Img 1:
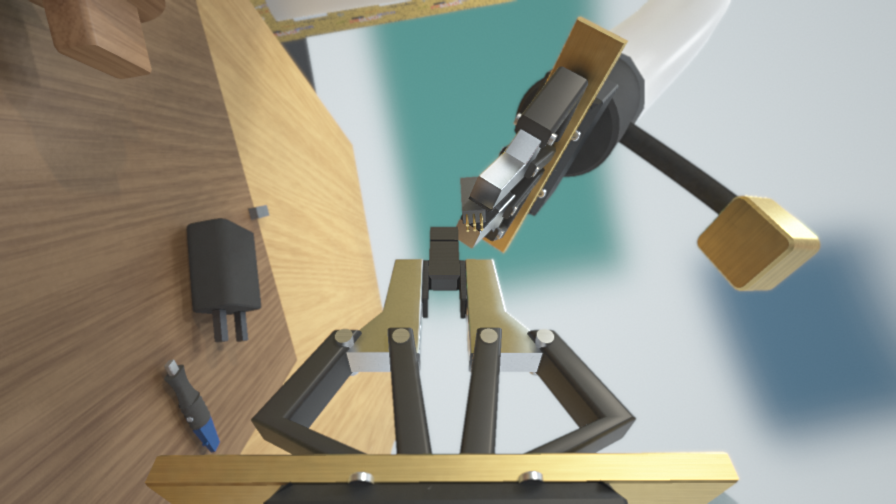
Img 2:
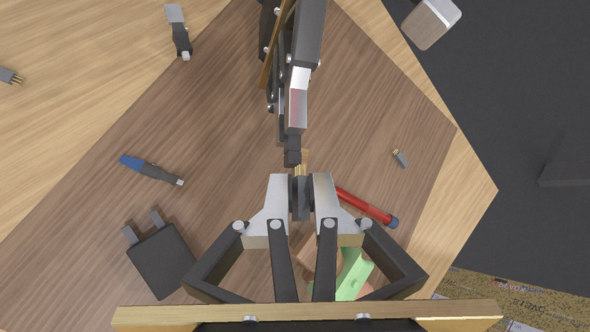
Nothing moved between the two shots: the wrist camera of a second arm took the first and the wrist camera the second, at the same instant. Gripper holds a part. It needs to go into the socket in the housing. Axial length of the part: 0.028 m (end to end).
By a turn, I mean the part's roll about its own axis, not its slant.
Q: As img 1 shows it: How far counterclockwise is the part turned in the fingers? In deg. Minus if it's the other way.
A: 22.6
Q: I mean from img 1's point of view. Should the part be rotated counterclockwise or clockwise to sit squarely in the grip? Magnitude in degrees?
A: clockwise, 22.6°
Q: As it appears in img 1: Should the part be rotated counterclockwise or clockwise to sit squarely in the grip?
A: clockwise
